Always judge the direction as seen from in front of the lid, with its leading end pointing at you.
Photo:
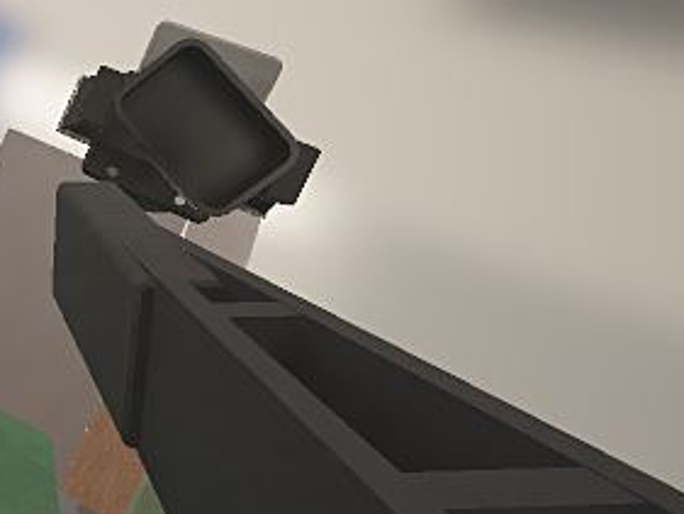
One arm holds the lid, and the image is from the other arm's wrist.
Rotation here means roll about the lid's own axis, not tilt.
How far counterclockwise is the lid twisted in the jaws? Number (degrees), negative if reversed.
-27
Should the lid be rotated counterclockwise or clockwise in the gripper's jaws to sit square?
counterclockwise
